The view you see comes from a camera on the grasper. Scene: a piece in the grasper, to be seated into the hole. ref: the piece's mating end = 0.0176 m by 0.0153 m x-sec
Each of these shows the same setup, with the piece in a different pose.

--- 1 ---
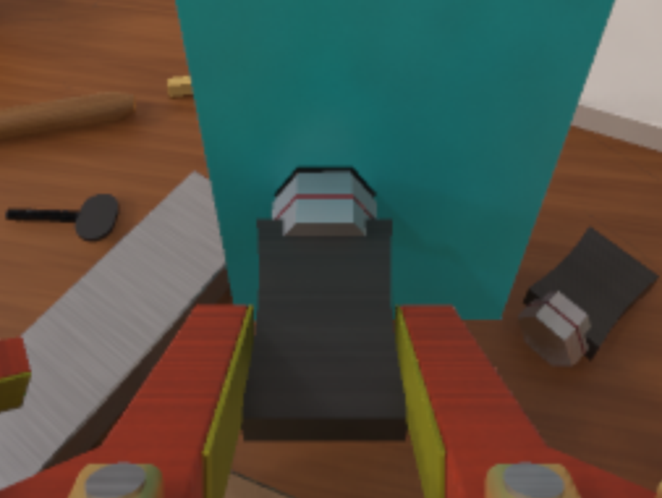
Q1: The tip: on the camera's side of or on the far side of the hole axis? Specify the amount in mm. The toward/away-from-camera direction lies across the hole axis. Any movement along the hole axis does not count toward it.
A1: Camera's side, 0.1 mm
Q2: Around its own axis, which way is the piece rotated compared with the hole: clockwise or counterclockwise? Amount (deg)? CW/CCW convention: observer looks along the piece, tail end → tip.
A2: 0.0 degrees
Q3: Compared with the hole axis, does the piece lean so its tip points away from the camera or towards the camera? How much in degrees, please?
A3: 0.0 degrees
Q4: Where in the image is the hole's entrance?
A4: [325, 194]
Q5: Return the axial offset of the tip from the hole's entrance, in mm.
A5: 0.9 mm

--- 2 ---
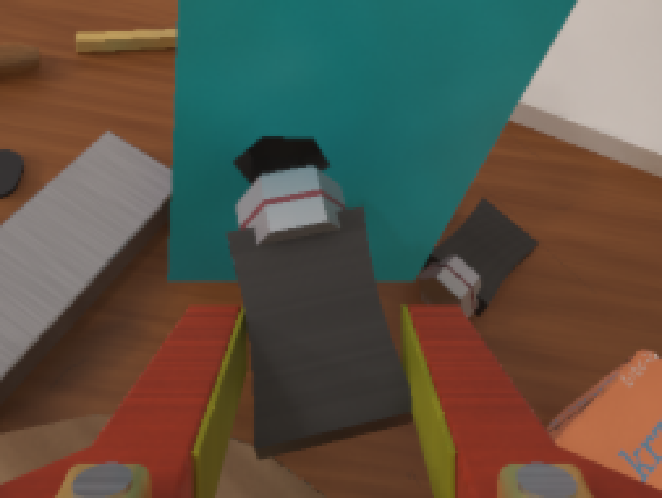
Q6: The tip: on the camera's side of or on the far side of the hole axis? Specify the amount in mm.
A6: Camera's side, 4.4 mm
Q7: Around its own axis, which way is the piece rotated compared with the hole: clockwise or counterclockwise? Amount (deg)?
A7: Counterclockwise, 10.3 degrees
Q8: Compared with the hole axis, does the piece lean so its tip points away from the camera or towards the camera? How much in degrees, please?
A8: Towards, 5.0 degrees
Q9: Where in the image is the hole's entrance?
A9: [282, 163]
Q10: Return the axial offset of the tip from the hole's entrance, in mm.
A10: 9.1 mm

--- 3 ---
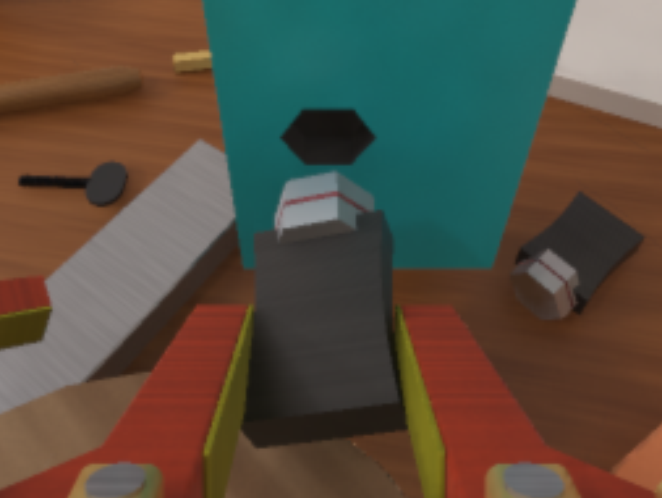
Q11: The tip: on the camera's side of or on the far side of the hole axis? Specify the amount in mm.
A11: Far side, 2.1 mm
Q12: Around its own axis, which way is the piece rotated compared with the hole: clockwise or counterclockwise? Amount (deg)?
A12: Counterclockwise, 16.2 degrees
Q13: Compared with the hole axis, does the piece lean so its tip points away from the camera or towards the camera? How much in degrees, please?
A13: Away, 3.3 degrees
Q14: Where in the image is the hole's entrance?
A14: [328, 137]
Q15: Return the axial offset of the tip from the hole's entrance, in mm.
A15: 13.0 mm

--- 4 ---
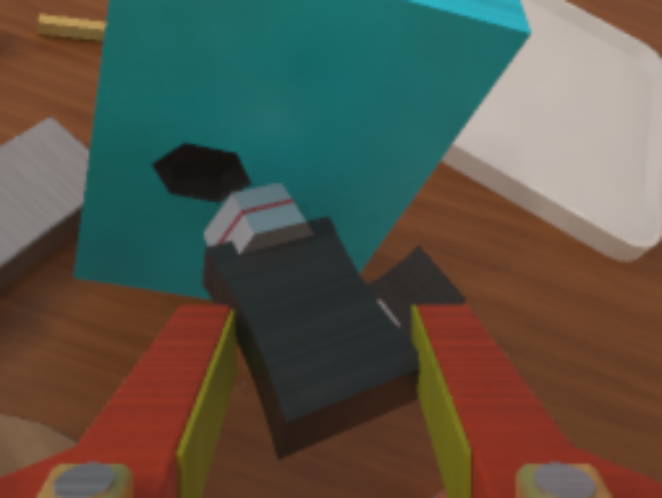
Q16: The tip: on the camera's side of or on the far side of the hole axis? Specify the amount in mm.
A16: Far side, 1.5 mm
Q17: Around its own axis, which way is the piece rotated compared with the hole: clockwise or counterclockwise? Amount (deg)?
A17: Counterclockwise, 5.8 degrees
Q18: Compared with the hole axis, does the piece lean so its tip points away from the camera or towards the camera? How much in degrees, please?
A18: Away, 13.8 degrees
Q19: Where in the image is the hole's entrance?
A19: [202, 174]
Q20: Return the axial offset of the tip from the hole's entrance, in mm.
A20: 7.2 mm

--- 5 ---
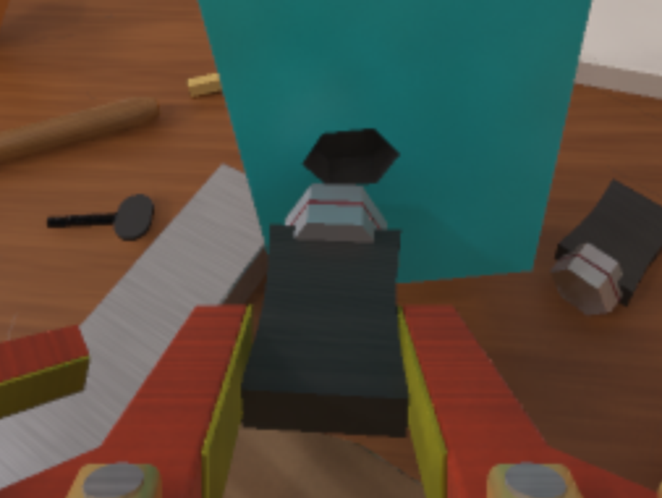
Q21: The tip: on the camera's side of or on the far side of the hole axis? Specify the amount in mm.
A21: Far side, 5.0 mm
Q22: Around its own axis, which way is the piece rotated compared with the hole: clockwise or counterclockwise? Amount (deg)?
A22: Clockwise, 5.3 degrees
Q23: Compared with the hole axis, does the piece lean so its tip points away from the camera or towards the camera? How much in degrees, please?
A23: Away, 13.1 degrees
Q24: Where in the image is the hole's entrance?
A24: [350, 159]
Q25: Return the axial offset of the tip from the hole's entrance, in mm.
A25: 8.5 mm

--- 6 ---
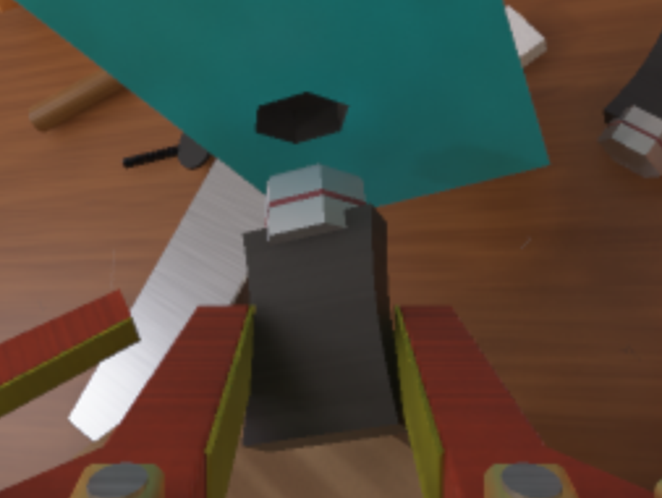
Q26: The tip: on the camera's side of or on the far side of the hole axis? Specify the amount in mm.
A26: Far side, 2.0 mm
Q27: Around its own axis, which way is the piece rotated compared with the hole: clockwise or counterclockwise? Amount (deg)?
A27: Clockwise, 0.8 degrees
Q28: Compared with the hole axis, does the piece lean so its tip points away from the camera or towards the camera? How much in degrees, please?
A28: Away, 2.3 degrees
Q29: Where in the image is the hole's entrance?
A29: [301, 119]
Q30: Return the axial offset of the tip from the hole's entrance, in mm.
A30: 12.2 mm

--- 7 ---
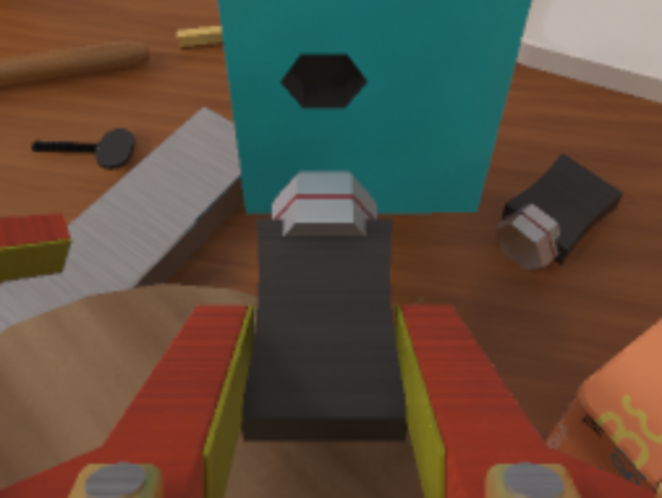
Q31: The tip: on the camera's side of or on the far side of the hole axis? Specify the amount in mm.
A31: 0.0 mm
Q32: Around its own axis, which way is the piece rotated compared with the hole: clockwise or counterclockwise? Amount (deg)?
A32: 0.0 degrees
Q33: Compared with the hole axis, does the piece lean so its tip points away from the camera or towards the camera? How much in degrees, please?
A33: 0.0 degrees
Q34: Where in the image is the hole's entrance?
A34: [324, 82]
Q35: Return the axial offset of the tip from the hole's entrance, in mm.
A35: 28.9 mm

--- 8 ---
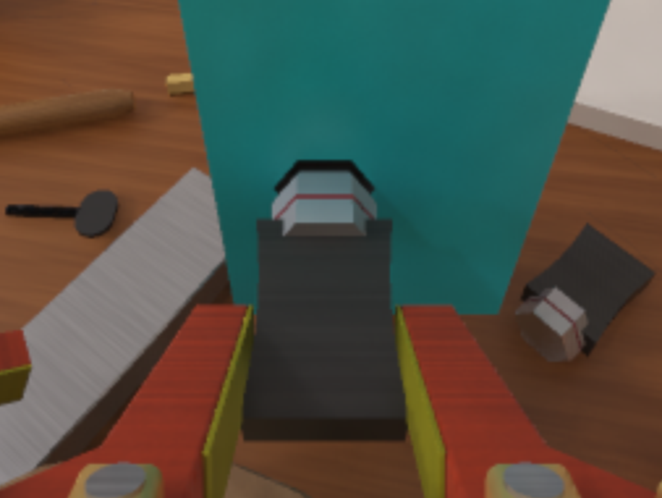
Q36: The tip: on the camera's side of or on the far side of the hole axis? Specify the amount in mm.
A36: 0.0 mm
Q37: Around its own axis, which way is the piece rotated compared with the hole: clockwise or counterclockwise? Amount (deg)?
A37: 0.0 degrees
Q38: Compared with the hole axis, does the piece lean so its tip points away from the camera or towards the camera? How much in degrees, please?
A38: 0.0 degrees
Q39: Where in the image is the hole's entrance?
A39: [324, 188]
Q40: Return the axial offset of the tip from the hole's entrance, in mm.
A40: 2.1 mm
